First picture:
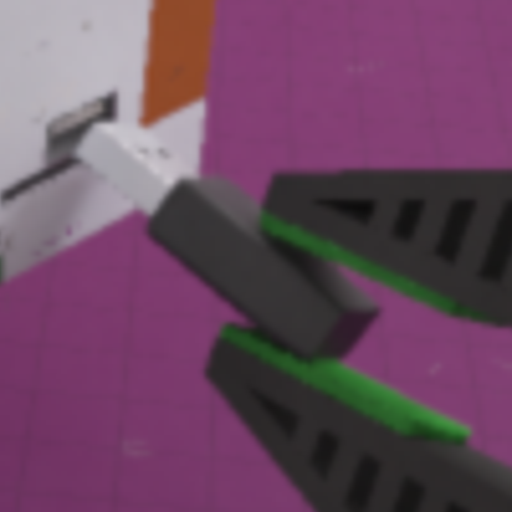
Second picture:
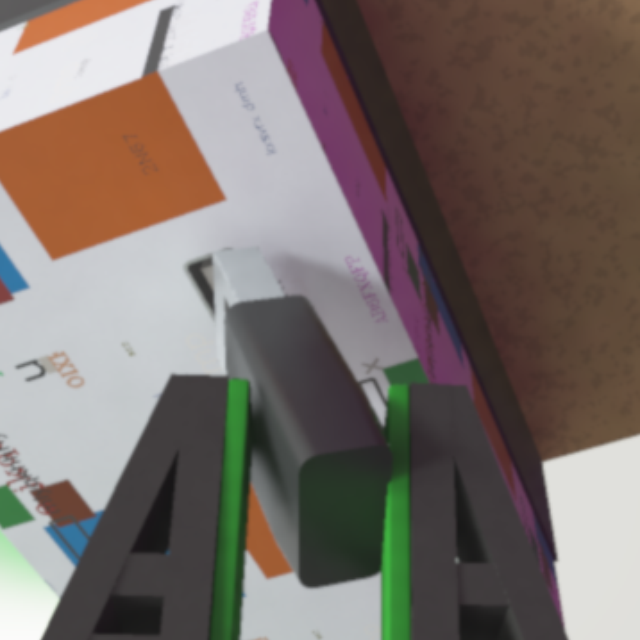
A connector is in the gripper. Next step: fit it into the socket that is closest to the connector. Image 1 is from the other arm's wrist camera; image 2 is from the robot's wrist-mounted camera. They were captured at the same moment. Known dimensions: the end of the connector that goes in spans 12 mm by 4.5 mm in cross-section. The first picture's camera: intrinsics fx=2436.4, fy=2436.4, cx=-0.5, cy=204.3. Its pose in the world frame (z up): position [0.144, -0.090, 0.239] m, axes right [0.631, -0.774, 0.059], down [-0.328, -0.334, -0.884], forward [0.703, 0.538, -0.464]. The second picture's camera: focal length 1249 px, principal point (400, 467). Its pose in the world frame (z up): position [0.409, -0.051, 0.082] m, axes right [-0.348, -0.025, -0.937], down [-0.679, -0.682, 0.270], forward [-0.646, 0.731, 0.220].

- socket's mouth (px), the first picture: (81, 128)
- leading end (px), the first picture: (106, 138)
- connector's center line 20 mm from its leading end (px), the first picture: (238, 247)
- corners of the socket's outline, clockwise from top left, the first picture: (48, 124), (116, 91), (113, 131), (45, 165)
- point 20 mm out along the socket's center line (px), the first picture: (228, 187)
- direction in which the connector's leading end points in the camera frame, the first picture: [-0.70, -0.61, 0.37]
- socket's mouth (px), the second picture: (236, 306)
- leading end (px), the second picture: (237, 303)
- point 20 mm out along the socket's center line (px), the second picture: (220, 438)
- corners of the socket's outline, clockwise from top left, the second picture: (185, 265), (231, 249), (284, 345), (240, 359)
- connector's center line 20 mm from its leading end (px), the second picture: (291, 412)
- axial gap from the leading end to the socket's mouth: 2.3 mm
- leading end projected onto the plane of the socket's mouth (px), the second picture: (238, 289)
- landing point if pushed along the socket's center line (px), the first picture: (90, 132)
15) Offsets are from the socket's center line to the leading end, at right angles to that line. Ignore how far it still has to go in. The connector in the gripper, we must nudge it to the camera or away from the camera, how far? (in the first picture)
To the camera, 2.1 mm.
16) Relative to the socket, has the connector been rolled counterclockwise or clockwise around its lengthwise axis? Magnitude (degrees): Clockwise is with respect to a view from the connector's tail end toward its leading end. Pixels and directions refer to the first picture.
24° clockwise
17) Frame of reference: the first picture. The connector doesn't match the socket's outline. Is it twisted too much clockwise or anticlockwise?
clockwise
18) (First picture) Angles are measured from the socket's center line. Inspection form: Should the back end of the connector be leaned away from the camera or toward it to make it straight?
The back end should be leaned 9° toward the camera.
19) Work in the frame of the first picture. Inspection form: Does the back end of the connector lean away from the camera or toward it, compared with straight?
The back end leans 9° away from the camera.
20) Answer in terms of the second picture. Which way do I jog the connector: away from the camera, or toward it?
away
